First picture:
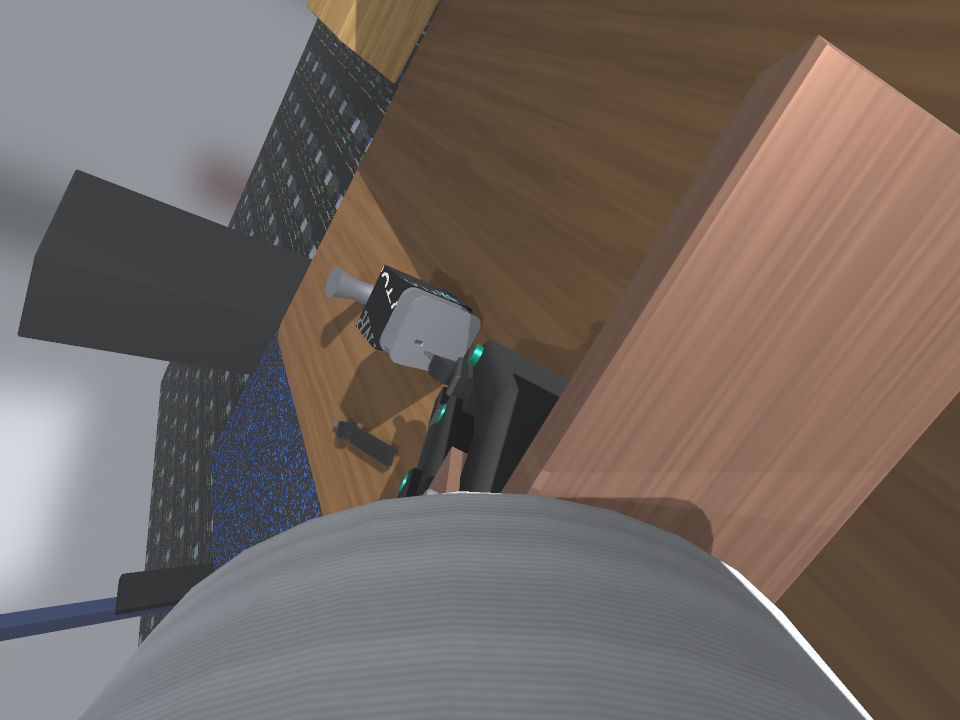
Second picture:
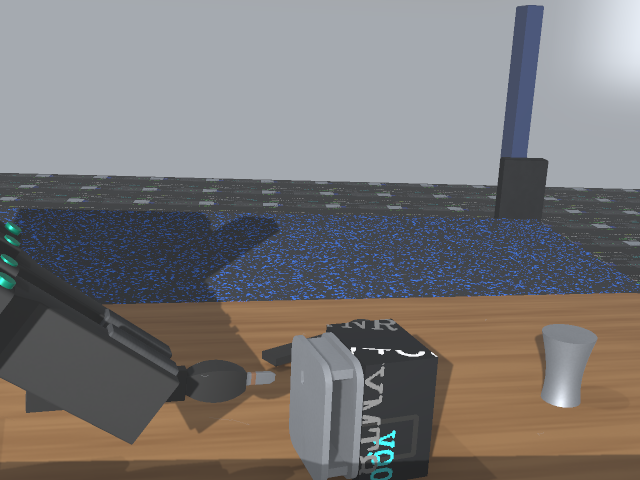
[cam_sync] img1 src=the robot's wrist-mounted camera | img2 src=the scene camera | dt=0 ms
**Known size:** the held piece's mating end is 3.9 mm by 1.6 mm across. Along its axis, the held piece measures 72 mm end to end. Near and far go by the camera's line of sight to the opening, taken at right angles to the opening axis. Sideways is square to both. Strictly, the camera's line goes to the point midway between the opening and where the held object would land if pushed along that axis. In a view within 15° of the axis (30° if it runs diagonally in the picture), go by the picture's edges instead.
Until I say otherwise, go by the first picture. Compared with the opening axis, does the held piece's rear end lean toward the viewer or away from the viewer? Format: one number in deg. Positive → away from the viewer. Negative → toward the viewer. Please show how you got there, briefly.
Leading end at (426, 351)
20 mm back along its center line: (448, 372)
If it were straight, that would be at (450, 375)
The difference has a component of 3.5 px toward the viewer
At about 1.83 px/mm, that's 3.5 / 1.83 = 1.9 mm
Its rear end leans asin(1.9 / 20) = 5° that way, so its leading end points away from the viewer
So: -5
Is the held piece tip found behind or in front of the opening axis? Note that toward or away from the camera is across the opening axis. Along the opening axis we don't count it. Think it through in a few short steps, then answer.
The first picture: leading end at (426, 351), opening at (418, 342)
The second picture: leading end at (274, 376), opening at (302, 377)
Let g be the gap along the axis, d the offset away from the first picture's camera, and s the offset to the right in the first picture
s ≈ -0.4 mm
In the first picture it looks 5.0 mm out along the axis: 0.63 g + 0.78 d = 5.0
In the second picture it looks 8.7 mm out along the axis: 0.95 g + 0.23 d - 0.19 s = 8.7
Solving: g = 9.4 mm, d = -1.1 mm
So: in front
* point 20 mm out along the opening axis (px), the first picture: (440, 364)
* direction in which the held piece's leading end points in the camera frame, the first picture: [-0.52, -0.41, 0.75]
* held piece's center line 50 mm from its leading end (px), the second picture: (109, 388)
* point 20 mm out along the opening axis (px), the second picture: (240, 384)
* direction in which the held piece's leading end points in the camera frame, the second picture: [0.91, 0.01, 0.41]
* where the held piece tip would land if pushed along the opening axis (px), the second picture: (302, 373)
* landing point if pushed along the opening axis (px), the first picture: (416, 342)
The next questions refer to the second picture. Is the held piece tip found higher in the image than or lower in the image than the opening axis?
higher
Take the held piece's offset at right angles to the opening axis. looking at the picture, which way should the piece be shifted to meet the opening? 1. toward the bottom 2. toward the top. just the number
1
